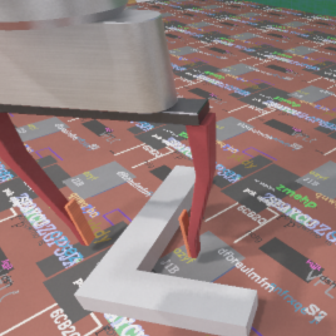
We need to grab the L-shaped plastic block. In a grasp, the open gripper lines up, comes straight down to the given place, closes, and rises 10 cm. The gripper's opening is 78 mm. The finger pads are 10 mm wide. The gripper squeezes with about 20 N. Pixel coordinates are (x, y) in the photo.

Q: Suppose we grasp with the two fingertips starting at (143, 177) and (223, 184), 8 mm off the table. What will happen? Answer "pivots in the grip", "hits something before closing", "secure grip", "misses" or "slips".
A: secure grip
